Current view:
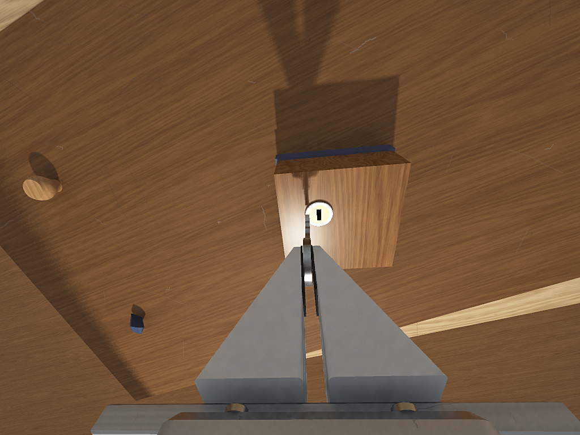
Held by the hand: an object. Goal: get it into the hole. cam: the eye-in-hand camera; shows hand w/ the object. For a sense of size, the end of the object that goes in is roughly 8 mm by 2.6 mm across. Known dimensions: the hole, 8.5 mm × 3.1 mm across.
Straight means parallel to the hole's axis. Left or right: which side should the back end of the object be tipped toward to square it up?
Right
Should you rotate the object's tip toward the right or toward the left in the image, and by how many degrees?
Toward the left, 3°
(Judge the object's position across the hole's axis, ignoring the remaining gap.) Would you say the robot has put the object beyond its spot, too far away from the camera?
No
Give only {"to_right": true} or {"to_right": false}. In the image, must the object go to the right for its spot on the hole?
{"to_right": true}
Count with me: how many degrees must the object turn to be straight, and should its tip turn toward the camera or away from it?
7 degrees, away from the camera.
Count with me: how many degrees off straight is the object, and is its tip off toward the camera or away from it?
7 degrees, toward the camera.
